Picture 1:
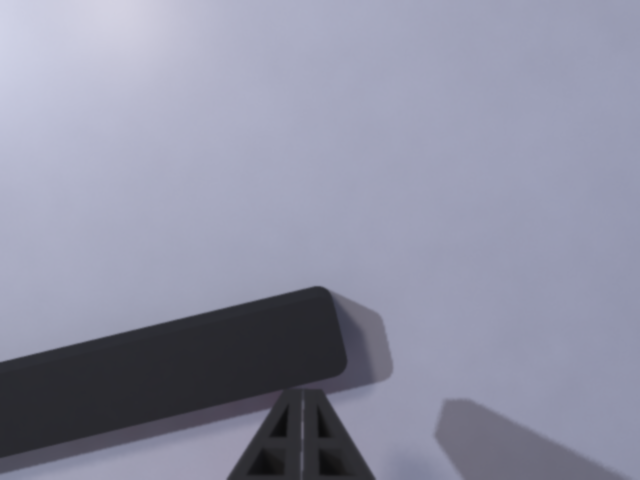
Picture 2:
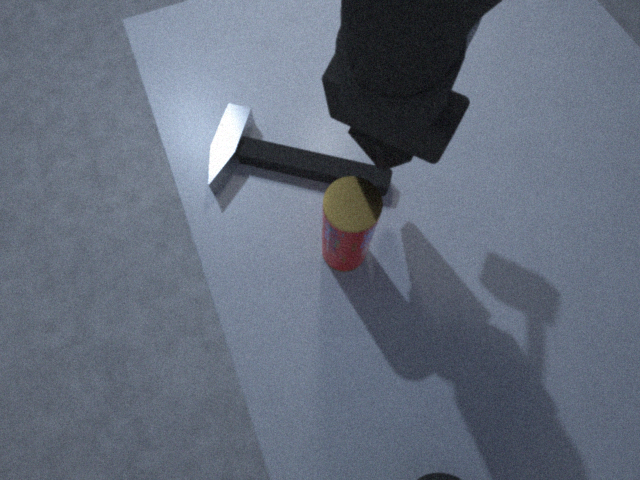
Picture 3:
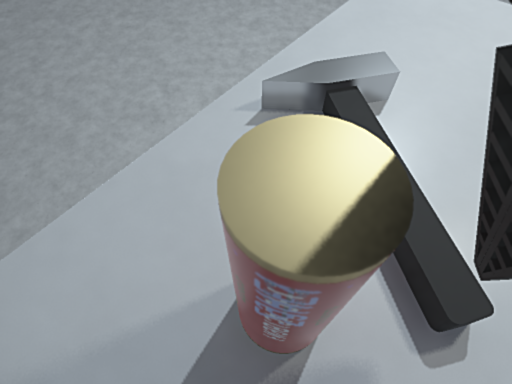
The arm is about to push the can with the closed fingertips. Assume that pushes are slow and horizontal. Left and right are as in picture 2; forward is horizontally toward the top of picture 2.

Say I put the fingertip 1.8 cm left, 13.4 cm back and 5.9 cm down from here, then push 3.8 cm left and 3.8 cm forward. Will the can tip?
No.
